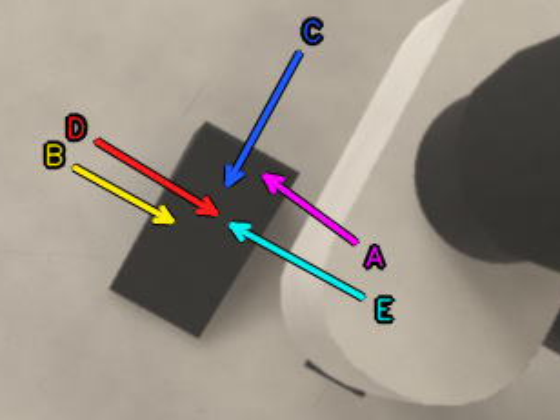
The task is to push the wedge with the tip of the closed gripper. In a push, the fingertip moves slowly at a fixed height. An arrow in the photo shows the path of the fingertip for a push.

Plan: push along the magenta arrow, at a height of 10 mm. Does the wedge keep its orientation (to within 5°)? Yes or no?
No
